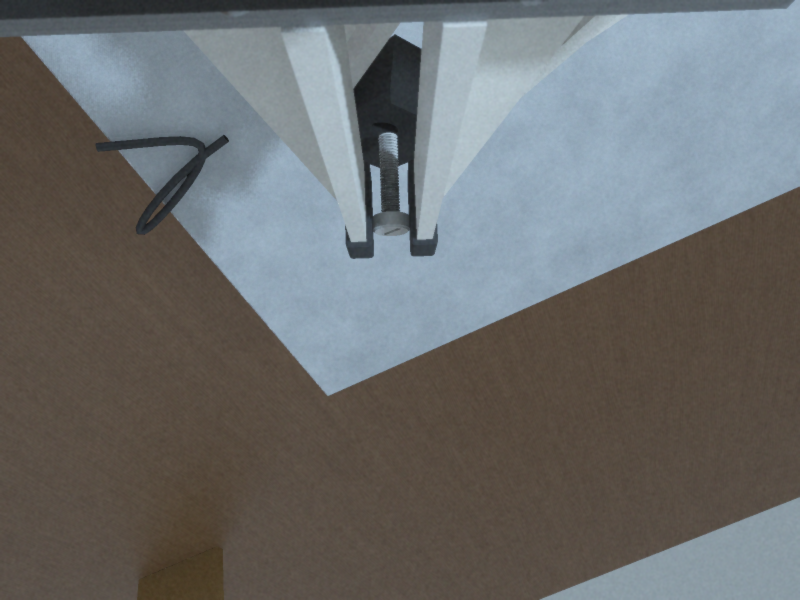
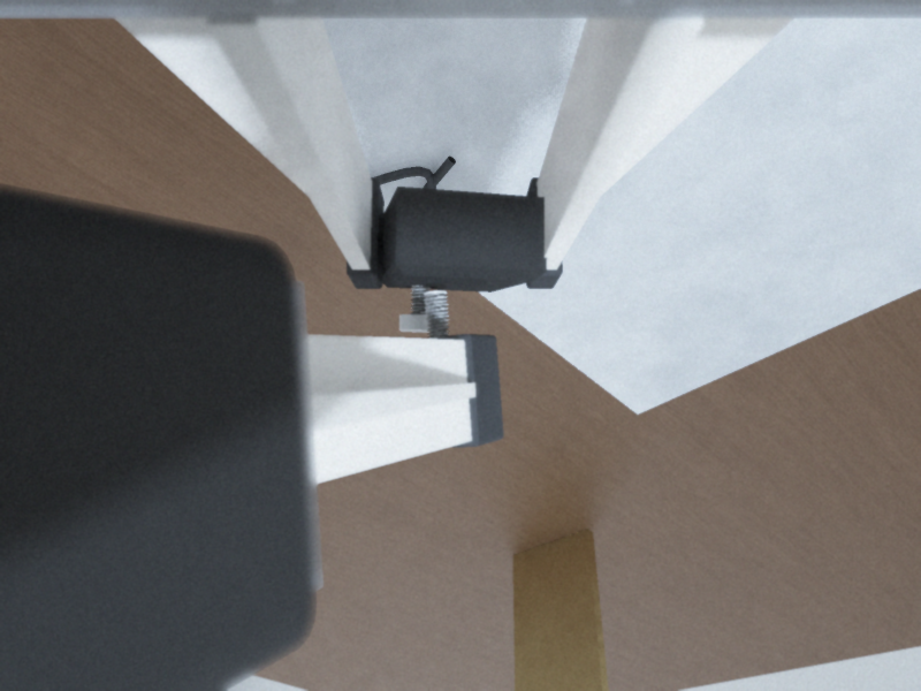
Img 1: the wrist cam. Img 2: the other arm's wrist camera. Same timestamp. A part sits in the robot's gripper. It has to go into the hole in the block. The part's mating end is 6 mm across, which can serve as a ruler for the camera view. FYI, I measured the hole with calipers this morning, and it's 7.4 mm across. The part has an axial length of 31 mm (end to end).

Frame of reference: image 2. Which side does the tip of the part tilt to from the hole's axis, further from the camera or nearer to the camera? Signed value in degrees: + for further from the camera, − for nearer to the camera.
3
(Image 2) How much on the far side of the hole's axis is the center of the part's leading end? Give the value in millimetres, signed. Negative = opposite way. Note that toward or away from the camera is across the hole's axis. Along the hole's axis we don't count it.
-1
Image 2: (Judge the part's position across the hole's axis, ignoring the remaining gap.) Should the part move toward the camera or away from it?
away
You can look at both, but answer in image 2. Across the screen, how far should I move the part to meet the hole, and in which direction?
1 mm to the left
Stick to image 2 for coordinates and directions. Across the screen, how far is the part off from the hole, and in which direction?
1 mm to the right
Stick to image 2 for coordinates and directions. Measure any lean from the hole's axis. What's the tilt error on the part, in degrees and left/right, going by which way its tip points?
6° left
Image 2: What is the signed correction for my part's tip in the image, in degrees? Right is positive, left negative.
6°
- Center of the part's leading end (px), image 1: (387, 136)
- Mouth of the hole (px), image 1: (383, 129)
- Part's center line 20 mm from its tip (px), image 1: (390, 197)
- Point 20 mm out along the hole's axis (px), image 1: (378, 189)
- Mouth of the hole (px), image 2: (431, 281)
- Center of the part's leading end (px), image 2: (435, 292)
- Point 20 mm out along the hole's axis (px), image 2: (429, 361)
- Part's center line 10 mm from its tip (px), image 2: (438, 332)
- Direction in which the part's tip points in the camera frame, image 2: [-0.07, -1.00, 0.05]
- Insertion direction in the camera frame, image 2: [0.03, -1.00, 0.00]
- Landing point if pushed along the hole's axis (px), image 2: (435, 281)
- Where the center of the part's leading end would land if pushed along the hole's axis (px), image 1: (388, 128)
